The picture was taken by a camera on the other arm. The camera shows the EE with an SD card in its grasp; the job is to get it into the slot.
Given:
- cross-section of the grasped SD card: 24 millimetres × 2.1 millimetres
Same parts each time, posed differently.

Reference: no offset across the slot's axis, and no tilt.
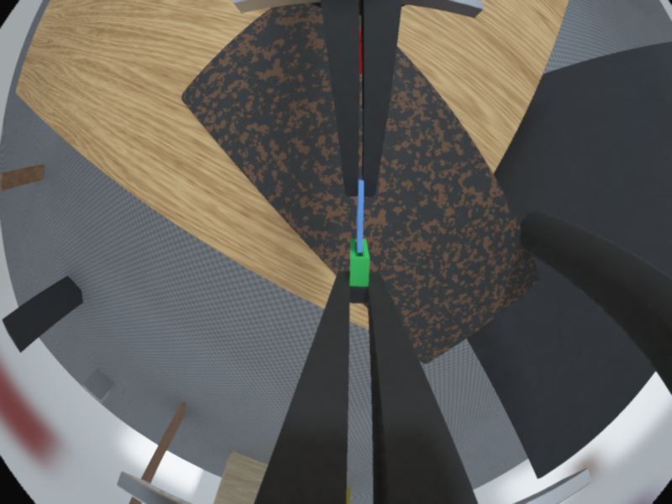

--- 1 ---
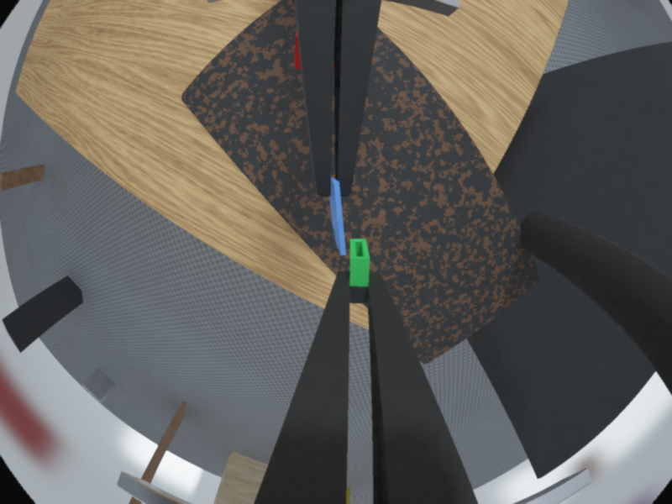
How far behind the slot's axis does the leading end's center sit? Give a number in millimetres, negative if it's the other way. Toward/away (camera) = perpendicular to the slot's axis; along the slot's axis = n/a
-4.1
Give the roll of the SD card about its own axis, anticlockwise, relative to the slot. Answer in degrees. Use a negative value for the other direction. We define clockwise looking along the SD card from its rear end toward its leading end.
11
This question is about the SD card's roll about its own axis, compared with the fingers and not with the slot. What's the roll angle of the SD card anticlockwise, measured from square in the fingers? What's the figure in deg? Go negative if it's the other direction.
1
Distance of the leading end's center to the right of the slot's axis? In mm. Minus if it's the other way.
-9.6
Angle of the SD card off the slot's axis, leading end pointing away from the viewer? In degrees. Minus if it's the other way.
4
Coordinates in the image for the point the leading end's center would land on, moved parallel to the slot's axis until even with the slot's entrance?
(339, 249)
